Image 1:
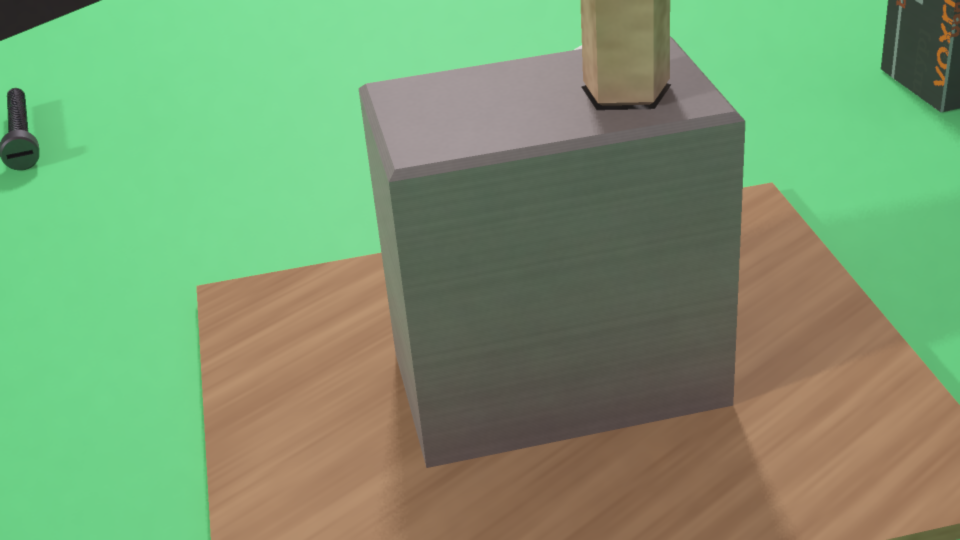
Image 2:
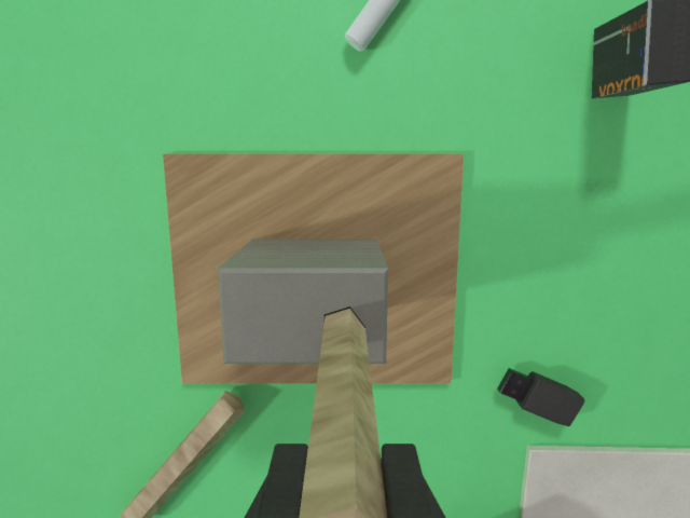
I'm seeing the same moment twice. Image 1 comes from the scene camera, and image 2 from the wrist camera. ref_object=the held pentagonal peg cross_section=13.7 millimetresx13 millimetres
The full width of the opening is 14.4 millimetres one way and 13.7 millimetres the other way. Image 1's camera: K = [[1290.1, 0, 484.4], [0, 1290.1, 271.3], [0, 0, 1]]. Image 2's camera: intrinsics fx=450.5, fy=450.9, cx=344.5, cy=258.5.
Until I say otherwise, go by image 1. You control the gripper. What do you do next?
It's lined up and straight, so slide it straight in.
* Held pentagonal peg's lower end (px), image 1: (626, 91)
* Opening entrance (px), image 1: (625, 92)
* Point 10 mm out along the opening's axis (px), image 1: (625, 33)
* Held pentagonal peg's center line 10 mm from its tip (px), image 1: (625, 31)
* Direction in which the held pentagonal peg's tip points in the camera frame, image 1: [0.07, 0.83, 0.55]
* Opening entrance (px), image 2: (342, 327)
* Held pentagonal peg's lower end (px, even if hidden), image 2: (343, 327)
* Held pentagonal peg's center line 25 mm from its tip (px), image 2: (342, 360)
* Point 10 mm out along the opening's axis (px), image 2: (342, 339)
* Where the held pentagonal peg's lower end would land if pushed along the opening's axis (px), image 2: (343, 327)
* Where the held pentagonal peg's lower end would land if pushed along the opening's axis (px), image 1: (626, 91)

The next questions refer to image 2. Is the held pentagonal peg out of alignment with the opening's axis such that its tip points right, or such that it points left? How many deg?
0°
